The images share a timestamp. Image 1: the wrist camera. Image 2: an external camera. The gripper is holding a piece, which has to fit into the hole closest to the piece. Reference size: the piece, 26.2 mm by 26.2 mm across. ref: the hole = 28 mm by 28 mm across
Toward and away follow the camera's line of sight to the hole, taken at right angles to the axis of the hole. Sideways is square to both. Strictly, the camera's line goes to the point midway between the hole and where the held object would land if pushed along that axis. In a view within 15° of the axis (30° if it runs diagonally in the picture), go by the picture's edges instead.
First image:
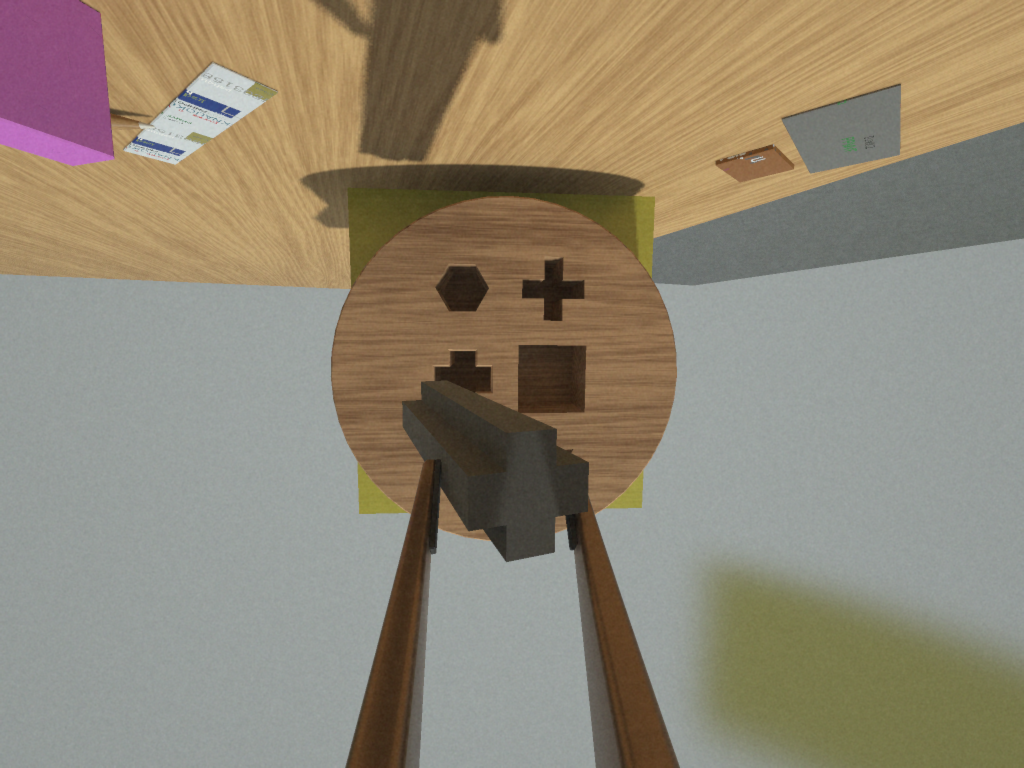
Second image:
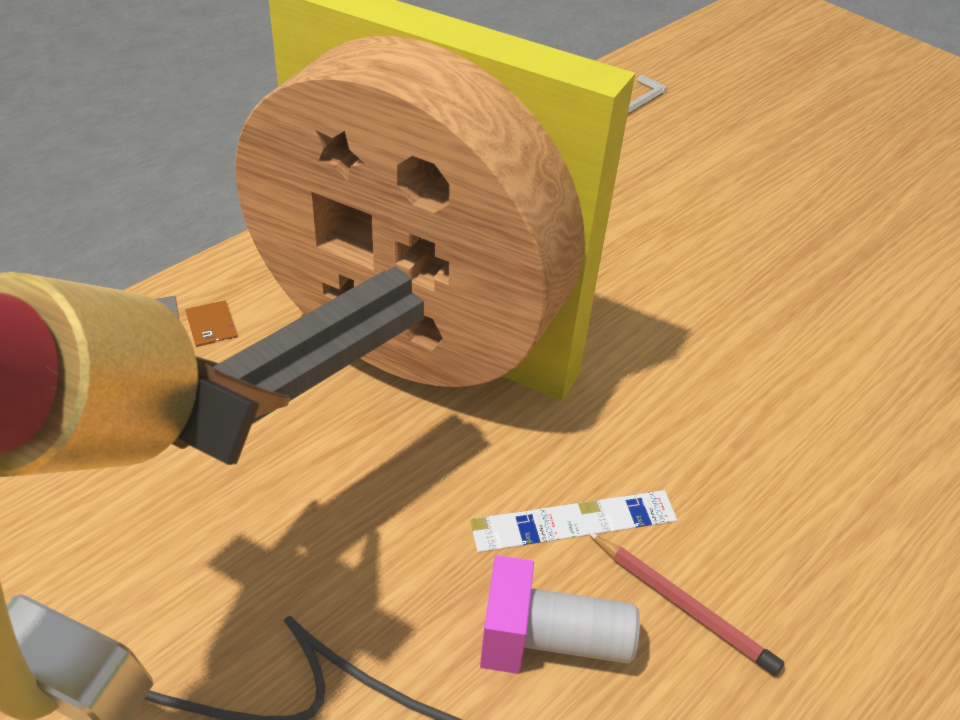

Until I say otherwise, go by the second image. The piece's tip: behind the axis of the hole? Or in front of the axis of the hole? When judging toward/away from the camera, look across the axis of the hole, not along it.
In front

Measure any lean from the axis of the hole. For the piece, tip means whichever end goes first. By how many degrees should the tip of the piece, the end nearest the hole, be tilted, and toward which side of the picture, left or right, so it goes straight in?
15° to the left
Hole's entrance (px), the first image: (462, 379)
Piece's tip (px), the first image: (434, 412)
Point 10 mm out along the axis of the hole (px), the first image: (461, 381)
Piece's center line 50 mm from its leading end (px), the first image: (466, 439)
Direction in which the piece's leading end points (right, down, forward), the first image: [-0.36, -0.11, 0.93]
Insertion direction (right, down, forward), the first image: [-0.07, -0.11, 0.99]
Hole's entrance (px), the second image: (422, 262)
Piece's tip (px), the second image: (404, 294)
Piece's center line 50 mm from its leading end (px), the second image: (312, 348)
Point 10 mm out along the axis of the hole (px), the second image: (411, 274)
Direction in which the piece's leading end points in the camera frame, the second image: [0.72, -0.48, 0.51]
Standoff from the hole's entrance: 33.1 mm
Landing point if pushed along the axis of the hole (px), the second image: (441, 253)
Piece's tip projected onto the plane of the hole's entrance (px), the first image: (442, 400)
